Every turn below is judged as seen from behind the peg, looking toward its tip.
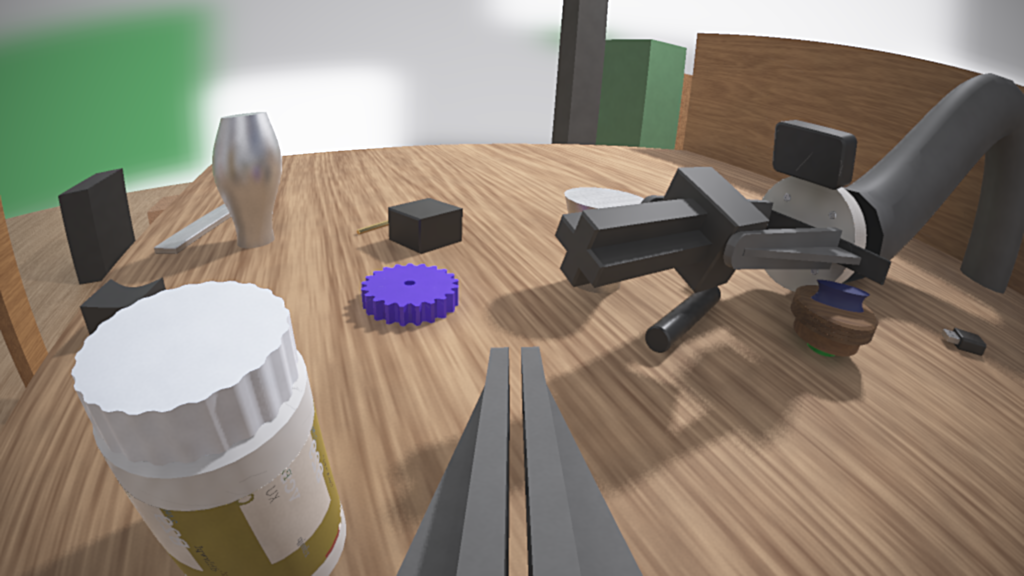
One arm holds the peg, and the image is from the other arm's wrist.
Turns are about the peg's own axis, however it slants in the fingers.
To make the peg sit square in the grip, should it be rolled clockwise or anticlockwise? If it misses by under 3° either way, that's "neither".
clockwise
